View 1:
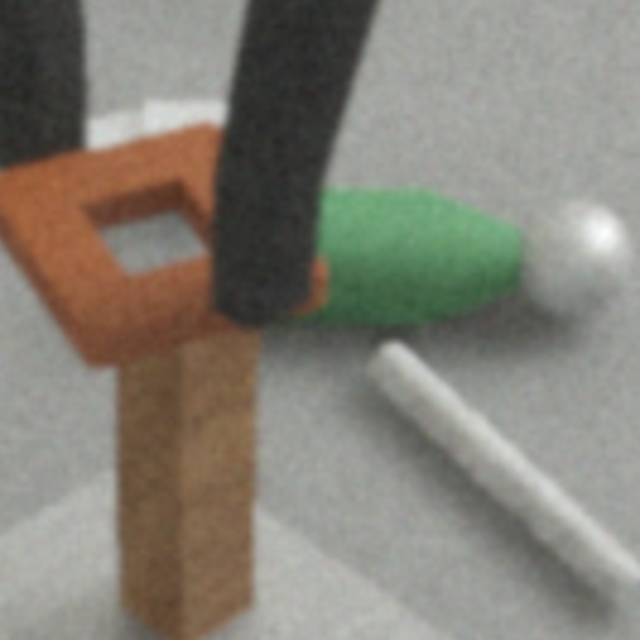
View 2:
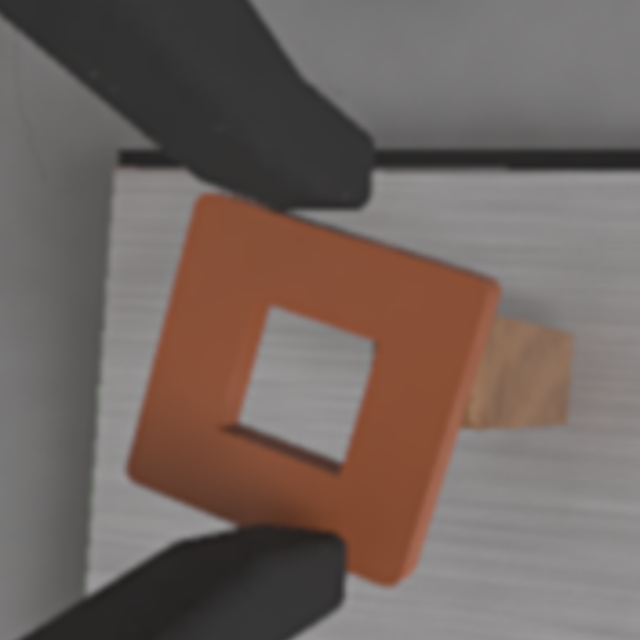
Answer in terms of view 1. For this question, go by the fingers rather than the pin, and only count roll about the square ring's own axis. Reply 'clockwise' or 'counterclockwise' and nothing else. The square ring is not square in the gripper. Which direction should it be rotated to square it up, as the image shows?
counterclockwise

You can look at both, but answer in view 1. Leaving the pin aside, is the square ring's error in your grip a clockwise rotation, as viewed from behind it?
Yes

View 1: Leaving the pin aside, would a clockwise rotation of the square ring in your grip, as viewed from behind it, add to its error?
Yes

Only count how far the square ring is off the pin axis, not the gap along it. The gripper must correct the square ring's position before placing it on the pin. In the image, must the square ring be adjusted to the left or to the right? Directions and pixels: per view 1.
To the right

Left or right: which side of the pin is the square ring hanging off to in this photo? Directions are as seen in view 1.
left

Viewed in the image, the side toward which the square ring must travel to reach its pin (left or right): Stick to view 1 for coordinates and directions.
Right

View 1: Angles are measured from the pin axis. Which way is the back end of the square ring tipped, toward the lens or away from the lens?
Toward the lens

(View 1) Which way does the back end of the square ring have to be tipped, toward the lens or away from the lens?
Away from the lens

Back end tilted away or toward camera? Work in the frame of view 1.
toward

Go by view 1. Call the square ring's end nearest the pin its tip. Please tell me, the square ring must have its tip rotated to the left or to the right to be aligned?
To the right.

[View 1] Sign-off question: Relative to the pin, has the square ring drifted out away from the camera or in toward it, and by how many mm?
In toward the camera, 6.7 mm

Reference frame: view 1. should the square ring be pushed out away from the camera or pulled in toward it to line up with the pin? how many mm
pushed out away from the camera, 6.7 mm

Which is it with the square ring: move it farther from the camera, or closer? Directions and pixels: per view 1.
Move it farther from the camera, 6.7 mm.

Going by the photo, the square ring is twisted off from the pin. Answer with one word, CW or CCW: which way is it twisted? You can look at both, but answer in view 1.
CW
